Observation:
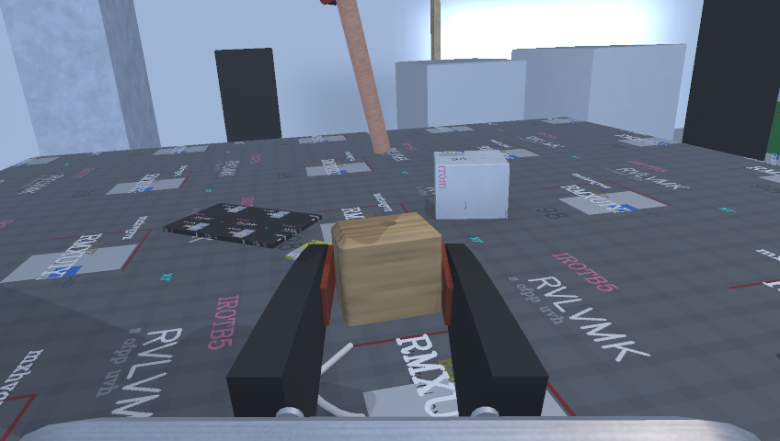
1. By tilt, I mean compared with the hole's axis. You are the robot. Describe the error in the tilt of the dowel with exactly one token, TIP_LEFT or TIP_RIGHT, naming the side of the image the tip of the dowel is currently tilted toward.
TIP_RIGHT
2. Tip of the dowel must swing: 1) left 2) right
1
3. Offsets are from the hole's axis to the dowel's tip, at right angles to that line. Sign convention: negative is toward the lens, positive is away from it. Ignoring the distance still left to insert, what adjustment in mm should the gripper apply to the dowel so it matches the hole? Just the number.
-2.0
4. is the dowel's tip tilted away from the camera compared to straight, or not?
yes
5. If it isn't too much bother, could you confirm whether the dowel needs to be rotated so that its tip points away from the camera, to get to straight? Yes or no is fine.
No
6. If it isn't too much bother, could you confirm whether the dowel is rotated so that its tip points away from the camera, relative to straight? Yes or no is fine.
Yes
